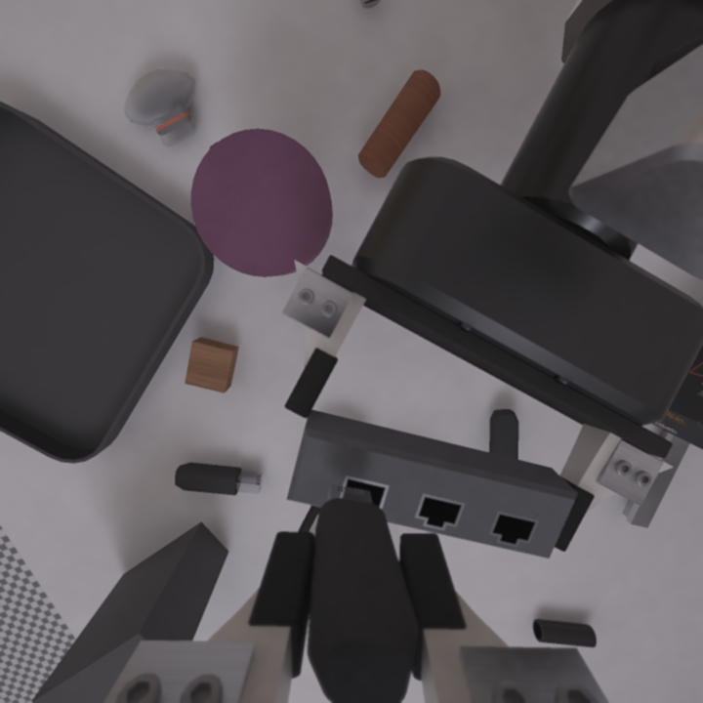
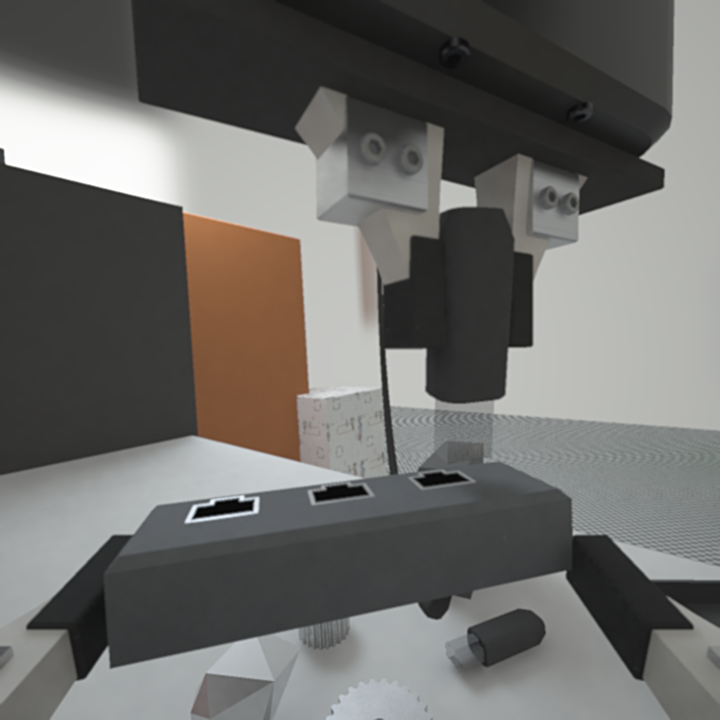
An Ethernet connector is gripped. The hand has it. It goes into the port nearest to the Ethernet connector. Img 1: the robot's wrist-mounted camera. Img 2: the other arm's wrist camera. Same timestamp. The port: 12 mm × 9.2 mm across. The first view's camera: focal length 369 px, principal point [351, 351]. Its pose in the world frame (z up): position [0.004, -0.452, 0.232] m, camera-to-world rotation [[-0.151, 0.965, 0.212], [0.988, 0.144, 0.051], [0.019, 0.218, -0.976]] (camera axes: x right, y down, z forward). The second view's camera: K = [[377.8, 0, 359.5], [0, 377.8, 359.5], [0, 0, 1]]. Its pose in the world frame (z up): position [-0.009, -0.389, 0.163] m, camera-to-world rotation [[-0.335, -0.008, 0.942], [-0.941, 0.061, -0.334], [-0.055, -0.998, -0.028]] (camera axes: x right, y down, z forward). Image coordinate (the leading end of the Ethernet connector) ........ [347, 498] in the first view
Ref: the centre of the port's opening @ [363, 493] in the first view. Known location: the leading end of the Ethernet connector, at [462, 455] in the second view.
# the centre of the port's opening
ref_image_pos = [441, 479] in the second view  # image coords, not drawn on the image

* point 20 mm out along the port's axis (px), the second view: [437, 396]
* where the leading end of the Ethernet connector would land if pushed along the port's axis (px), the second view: [462, 478]
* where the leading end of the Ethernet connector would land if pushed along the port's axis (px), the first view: [347, 487]
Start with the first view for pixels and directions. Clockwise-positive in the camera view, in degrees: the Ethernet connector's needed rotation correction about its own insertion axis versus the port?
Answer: 3°
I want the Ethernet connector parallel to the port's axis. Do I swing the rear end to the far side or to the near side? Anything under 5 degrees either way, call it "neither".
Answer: far side
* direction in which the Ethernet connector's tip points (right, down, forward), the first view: [-0.06, -0.06, 1.00]
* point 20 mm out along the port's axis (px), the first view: [367, 539]
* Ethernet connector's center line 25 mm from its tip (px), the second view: [465, 352]
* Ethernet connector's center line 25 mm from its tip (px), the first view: [353, 549]
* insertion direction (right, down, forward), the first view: [-0.01, -0.22, 0.98]
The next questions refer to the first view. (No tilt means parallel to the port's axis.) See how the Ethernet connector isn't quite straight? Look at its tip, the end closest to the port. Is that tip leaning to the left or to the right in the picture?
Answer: Left
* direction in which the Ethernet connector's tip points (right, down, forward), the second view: [0.02, 0.98, 0.19]
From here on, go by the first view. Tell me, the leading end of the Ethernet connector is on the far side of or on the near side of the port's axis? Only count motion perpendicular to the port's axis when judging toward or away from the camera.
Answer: near side
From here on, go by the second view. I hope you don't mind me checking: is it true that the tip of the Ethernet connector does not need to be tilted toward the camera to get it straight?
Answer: No
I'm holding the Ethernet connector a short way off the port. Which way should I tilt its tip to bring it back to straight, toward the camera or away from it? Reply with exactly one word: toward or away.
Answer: toward
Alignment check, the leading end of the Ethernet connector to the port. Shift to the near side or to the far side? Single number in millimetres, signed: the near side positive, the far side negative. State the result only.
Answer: +1.7
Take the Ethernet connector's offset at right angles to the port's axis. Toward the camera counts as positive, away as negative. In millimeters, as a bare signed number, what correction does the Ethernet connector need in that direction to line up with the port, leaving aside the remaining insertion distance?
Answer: 1.7
